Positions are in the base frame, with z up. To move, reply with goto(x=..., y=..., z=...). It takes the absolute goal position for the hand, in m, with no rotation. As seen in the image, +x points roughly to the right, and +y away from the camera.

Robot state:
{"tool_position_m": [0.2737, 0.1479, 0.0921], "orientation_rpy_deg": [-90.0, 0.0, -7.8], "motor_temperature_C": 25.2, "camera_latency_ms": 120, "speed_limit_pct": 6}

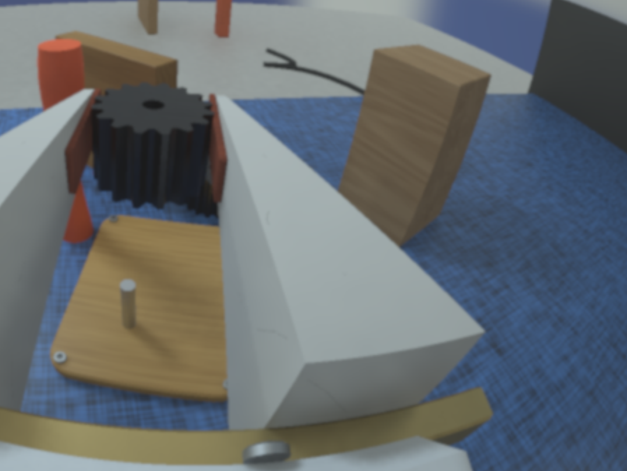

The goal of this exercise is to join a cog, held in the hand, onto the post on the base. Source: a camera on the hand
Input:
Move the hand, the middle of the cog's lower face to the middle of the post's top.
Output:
goto(x=0.2663, y=0.1431, z=0.0468)

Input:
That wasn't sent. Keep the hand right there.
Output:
goto(x=0.2737, y=0.1479, z=0.0921)
